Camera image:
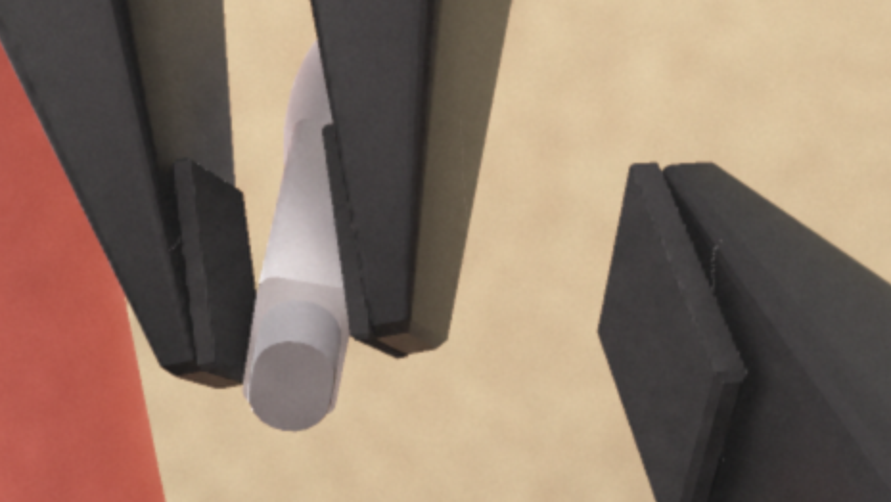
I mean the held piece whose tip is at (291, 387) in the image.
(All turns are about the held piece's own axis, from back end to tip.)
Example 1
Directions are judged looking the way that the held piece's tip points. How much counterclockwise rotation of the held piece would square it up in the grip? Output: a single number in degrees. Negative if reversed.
-26
